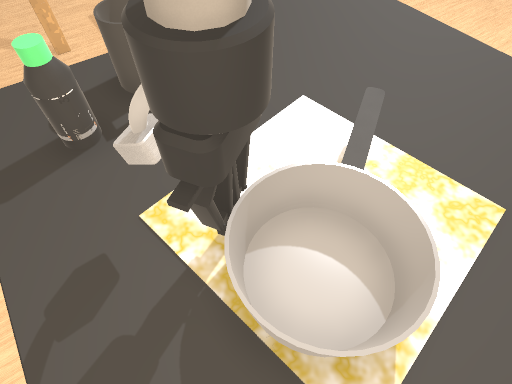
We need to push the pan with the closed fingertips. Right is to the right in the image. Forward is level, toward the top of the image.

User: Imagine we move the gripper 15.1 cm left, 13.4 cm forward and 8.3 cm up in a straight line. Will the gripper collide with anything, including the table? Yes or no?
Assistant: No
